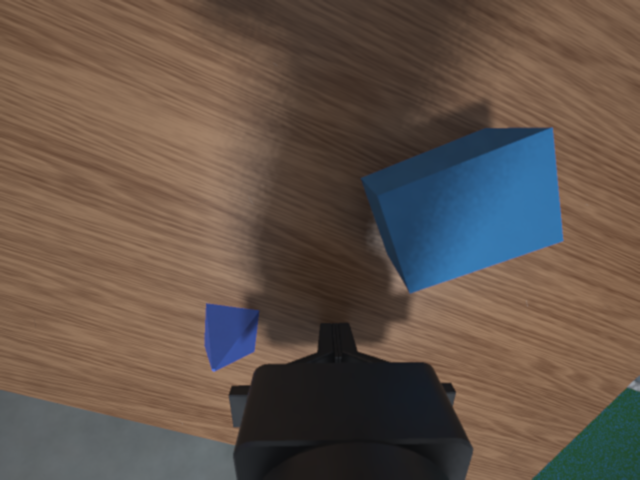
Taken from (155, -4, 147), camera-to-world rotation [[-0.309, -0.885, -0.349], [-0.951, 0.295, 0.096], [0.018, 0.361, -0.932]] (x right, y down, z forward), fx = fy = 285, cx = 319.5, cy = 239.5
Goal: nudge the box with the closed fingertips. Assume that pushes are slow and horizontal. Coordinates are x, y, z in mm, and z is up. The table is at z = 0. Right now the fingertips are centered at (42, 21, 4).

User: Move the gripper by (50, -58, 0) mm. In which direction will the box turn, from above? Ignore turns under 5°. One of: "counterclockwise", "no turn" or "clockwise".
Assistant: no turn
